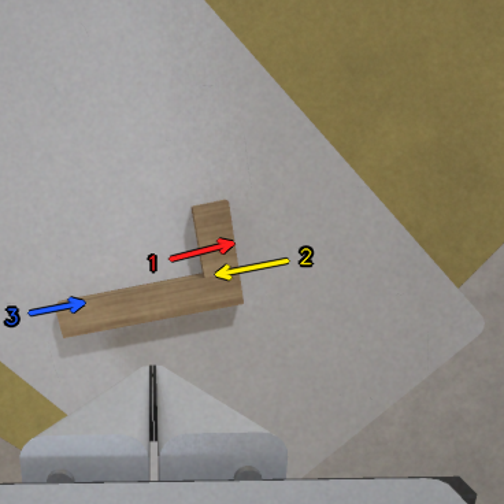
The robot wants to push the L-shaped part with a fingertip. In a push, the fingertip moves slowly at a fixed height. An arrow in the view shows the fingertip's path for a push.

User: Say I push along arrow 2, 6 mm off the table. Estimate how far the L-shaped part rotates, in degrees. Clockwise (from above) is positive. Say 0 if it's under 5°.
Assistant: 0
